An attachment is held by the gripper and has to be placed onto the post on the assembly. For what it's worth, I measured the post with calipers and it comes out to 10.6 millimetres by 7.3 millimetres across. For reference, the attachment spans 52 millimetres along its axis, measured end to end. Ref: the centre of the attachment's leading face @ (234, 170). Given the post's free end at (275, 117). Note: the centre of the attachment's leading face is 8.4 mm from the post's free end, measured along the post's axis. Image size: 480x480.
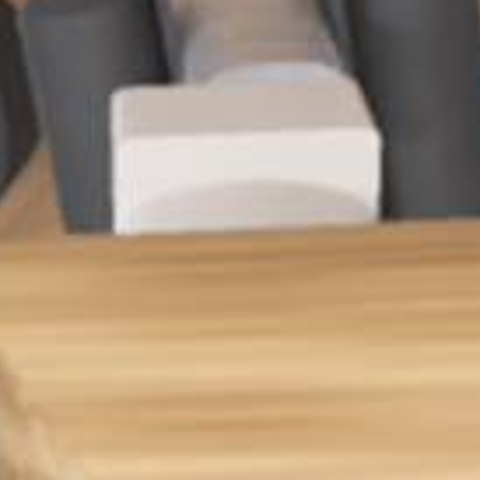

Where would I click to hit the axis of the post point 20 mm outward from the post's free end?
(313, 246)
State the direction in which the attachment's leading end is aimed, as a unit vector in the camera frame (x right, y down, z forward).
[0.05, -0.44, 0.90]
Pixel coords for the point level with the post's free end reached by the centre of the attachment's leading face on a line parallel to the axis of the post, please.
(222, 120)
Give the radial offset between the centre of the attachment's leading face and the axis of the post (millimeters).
3
